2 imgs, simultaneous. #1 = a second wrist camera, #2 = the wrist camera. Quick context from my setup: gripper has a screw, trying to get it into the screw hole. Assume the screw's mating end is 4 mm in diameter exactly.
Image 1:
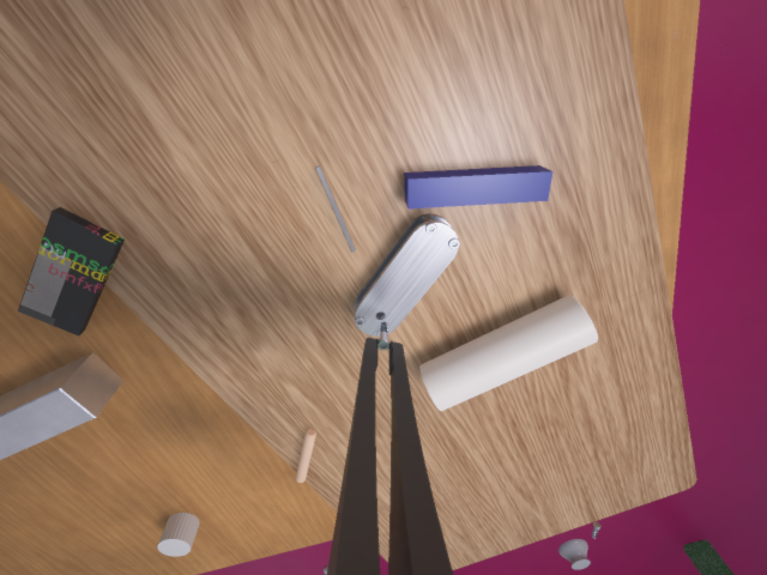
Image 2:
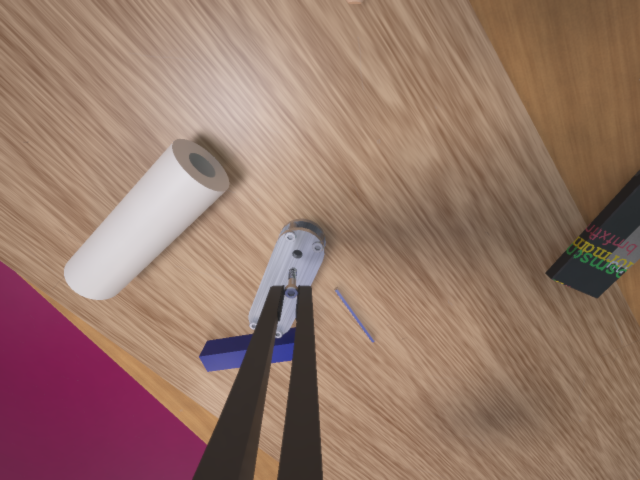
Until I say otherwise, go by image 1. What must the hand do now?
Tilt the screw's tail end 6° right, pivoting on its tip. Move the screw 0.14 cm left and 0.20 cm away from the camera. Then guide it straight in.
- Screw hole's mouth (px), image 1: (380,315)
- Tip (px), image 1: (384,324)
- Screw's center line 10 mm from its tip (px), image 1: (383,335)
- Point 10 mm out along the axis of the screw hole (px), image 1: (381,326)
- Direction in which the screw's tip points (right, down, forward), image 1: [0.02, -0.46, 0.89]
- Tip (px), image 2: (293,270)
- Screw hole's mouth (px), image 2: (297,254)
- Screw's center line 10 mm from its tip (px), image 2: (292,282)
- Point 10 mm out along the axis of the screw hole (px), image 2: (294,264)
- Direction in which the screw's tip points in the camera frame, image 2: [-0.03, -0.46, 0.89]
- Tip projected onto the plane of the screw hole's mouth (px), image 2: (296,258)
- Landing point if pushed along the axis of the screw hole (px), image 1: (382,312)
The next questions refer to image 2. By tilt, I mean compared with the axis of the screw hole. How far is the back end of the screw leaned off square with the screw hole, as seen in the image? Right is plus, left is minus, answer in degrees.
6°
